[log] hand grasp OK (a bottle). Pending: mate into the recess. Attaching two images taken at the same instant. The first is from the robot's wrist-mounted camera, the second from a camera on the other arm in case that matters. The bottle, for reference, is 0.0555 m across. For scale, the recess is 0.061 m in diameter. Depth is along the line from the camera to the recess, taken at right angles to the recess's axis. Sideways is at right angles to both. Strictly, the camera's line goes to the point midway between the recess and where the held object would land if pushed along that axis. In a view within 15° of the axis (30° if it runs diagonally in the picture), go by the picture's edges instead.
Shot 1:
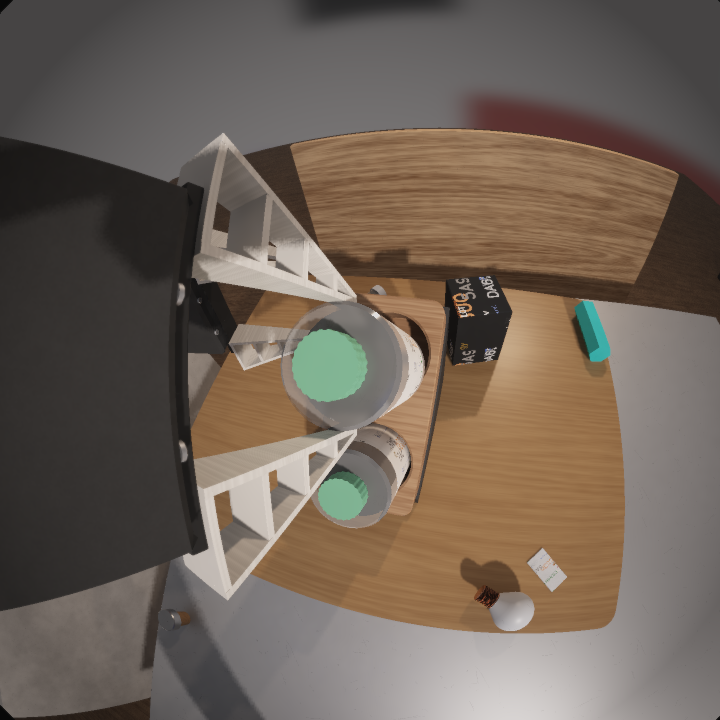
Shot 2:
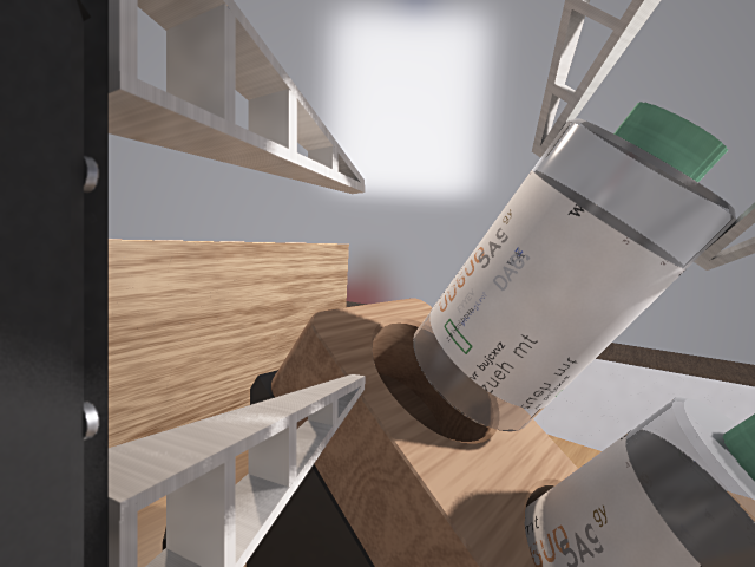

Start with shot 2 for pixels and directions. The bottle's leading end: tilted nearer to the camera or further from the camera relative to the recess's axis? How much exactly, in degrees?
0 deg
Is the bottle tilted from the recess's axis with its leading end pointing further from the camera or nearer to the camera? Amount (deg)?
0 deg
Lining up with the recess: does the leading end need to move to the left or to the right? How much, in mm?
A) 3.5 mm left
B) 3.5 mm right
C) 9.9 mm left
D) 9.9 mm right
C
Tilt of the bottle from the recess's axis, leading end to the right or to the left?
right
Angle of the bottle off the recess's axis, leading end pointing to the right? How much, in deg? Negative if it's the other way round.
+3
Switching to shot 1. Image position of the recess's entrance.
(387, 352)
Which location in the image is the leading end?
(386, 366)
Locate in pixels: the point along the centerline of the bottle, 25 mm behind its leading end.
(377, 366)
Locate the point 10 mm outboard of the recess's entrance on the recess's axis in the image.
(384, 352)
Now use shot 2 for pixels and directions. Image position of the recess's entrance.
(436, 373)
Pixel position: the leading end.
(469, 374)
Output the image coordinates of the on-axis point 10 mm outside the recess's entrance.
(450, 358)
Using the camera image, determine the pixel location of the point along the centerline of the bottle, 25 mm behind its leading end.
(506, 331)
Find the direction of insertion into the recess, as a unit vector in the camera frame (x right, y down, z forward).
[-0.50, 0.74, 0.45]
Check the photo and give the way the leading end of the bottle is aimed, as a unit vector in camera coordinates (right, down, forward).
[-0.47, 0.77, 0.43]
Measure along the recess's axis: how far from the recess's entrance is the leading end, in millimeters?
10.1 mm
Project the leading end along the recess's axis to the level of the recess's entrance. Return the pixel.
(454, 390)
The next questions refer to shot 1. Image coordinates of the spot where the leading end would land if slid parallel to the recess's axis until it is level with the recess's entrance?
(389, 366)
